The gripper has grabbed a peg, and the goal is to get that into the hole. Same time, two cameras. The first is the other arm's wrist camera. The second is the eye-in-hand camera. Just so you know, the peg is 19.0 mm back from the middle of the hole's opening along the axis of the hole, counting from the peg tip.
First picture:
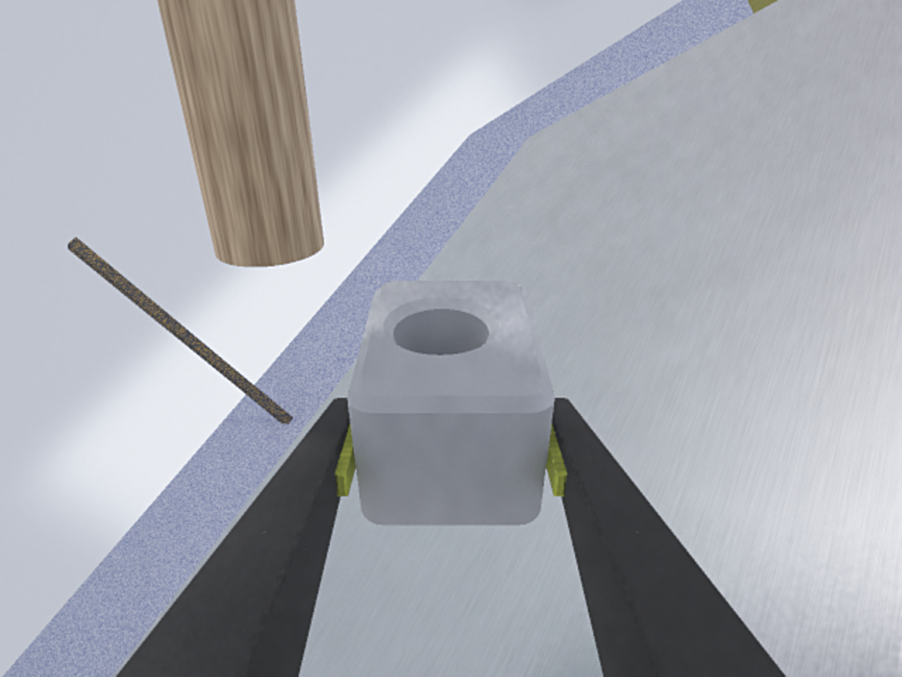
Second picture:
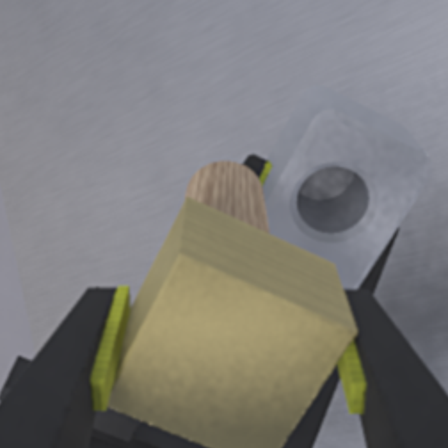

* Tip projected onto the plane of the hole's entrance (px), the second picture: (225, 171)

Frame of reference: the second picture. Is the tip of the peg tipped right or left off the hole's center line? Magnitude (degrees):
Left, 1°

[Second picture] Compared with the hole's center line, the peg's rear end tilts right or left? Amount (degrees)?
Right, 1°
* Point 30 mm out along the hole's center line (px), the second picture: (351, 252)
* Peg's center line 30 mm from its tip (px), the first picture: (239, 64)
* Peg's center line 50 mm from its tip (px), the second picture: (225, 298)

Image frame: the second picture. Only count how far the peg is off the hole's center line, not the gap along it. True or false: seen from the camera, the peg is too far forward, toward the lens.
True

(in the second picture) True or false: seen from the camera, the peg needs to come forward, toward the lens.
False
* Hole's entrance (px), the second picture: (333, 203)
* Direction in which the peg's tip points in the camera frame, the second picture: [0.02, -0.38, 0.93]
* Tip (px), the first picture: (270, 247)
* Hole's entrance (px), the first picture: (441, 323)

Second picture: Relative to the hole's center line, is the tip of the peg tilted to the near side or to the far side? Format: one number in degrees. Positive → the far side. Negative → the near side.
1

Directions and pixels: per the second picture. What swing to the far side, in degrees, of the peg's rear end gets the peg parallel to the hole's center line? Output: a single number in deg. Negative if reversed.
1
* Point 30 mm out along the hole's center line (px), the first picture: (439, 179)
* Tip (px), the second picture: (224, 198)
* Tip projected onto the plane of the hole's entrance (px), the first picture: (287, 335)
